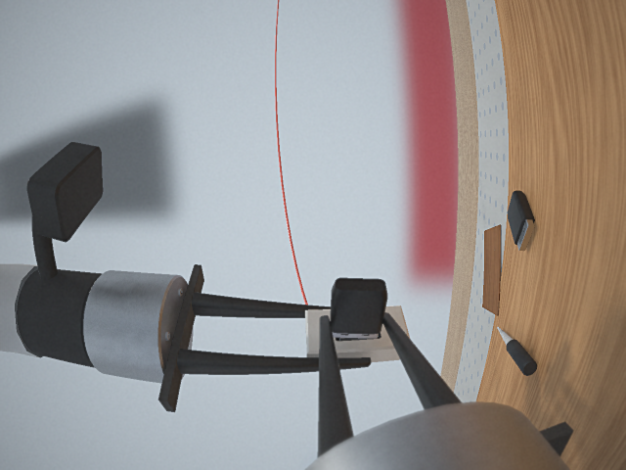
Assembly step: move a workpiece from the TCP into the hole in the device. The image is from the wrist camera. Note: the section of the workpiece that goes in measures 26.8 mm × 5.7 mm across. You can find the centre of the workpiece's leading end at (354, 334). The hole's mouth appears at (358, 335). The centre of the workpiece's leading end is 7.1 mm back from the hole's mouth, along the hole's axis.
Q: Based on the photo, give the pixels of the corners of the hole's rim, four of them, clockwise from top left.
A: (335, 332), (379, 329), (381, 338), (336, 340)

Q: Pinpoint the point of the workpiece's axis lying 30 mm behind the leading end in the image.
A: (359, 297)

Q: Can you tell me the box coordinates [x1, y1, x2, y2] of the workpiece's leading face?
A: [331, 330, 377, 338]

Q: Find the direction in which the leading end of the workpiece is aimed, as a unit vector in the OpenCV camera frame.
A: [0.00, 0.84, 0.54]

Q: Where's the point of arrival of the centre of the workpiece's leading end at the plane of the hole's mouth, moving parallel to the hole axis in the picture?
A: (353, 341)

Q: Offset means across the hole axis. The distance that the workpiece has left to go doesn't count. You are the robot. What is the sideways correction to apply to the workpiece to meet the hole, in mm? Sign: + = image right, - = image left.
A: +2.2 mm

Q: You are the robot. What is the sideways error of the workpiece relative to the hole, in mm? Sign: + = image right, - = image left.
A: -2.2 mm

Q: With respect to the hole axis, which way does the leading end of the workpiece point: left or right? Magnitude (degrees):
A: right, 1 degree

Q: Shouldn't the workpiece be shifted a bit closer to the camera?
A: No

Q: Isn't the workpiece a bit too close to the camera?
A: Yes

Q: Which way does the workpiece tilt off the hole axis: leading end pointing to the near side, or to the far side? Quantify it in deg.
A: near side, 6 degrees

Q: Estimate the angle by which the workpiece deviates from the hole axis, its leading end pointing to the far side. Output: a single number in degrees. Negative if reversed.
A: -6

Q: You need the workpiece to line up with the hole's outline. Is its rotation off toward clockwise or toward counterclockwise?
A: It's off toward clockwise.

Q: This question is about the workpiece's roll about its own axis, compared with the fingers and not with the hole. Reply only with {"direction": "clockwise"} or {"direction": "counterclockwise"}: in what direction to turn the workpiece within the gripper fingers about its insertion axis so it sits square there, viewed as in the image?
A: {"direction": "counterclockwise"}
